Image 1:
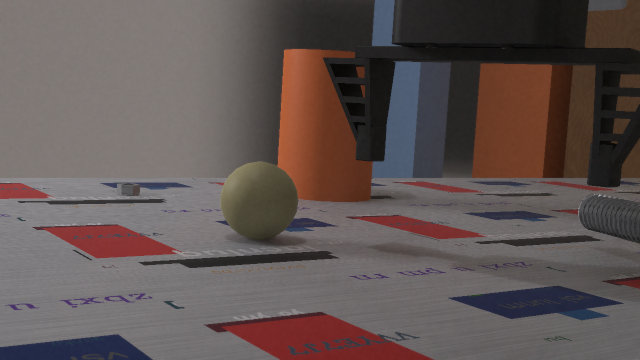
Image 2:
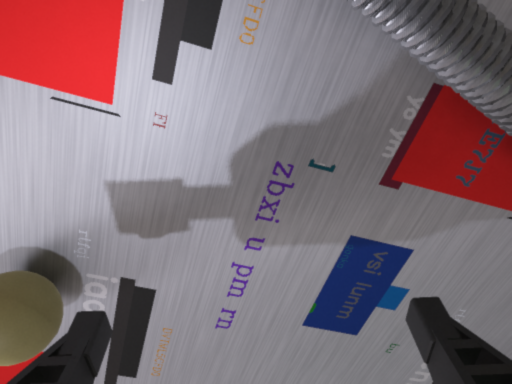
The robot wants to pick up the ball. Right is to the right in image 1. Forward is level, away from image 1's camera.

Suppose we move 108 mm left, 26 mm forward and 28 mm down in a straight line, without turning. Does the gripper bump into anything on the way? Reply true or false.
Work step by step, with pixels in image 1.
Path of the gripper's tip: (475, 172) to (228, 213)
Height above the table: 42 mm to 14 mm
After 37 mm, a finger hits the ball at (281, 172).
Answer: true
